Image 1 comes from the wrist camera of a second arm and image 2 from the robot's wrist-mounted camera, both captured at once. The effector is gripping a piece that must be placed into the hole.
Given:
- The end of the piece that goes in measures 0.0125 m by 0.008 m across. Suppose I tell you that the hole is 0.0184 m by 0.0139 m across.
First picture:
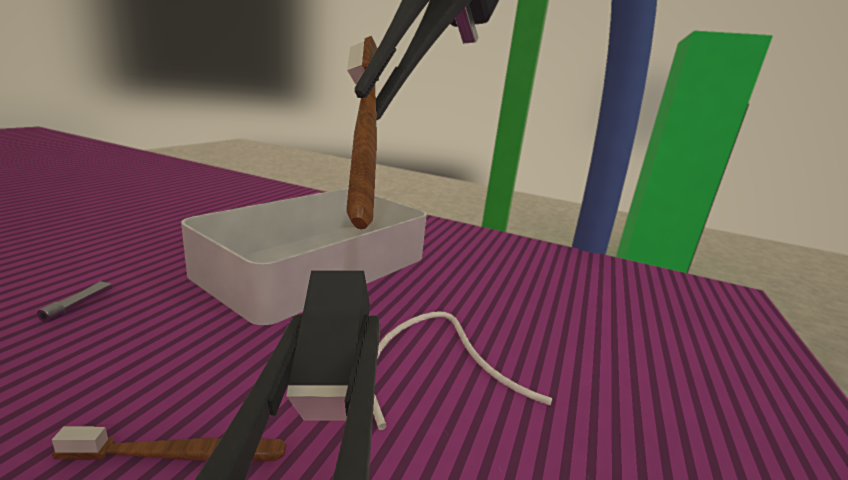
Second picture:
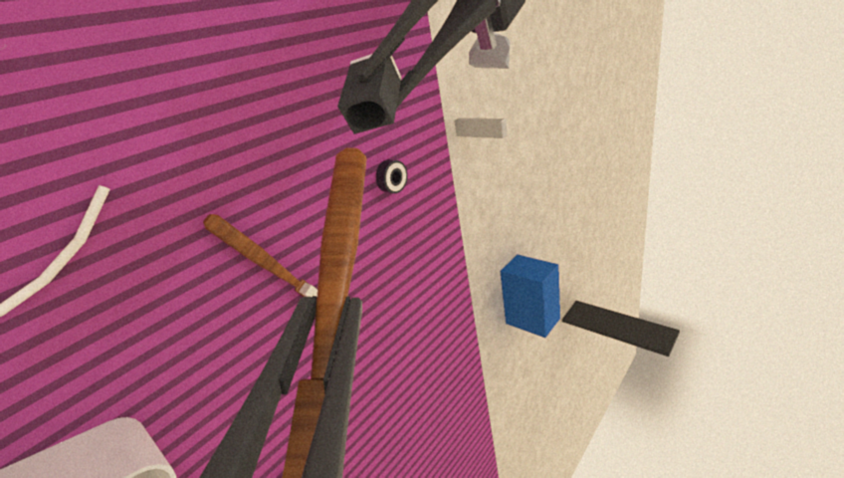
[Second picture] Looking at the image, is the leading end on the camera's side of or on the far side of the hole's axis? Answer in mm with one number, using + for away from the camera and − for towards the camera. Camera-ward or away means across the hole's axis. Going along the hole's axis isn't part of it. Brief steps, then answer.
The second picture: leading end at [352, 152], hole at [365, 115]
The first picture: leading end at [359, 223], hole at [342, 287]
Let g be the gap along the axis, d the offset away from the second picture's camera, and s the offset to the right in the second picture
s ≈ -2.1 mm
In the second picture it looks 15.6 mm out along the axis: 0.61 g + 0.8 d + 0.01 s = 15.6
In the first picture it looks 24.3 mm out along the axis: 0.85 g - 0.4 d + 0.34 s = 24.3
Solving: g = 28.4 mm, d = -2.1 mm
Answer: -2.1
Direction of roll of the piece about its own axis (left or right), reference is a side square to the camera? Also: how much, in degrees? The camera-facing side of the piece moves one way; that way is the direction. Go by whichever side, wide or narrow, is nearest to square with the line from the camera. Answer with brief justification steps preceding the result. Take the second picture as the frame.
Across its leading end, its midline runs from [342, 152] to [361, 152]
Square to the camera, that would run from [342, 150] to [361, 153]
So it's rolled about 12° left
Answer: 12° left
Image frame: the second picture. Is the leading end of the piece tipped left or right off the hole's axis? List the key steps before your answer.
Leading end at [352, 152]
50 mm back along its center line: [338, 250]
If it were straight, that would be at [328, 250]
The difference has a component of 10.0 px right
At about 3.02 px/mm, that's 10.0 / 3.02 = 3.3 mm
Its back end leans asin(3.3 / 50) = 4° that way, so its leading end points left
Answer: Left
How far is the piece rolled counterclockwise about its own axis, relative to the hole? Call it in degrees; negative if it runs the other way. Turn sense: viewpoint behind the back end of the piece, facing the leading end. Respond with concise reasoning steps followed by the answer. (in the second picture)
Across its leading end, its midline runs from [342, 152] to [361, 152]
Matched to the hole, that would run from [344, 154] to [360, 149]
So it's rolled about 21° clockwise
Answer: -21
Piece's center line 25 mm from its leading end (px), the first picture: [362, 174]
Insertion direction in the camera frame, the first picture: [0.00, 0.78, -0.63]
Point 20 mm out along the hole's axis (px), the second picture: [359, 144]
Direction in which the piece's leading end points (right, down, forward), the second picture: [-0.01, -0.79, 0.61]
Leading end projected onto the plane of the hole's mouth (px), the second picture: [362, 110]
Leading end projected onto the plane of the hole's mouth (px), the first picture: [351, 288]
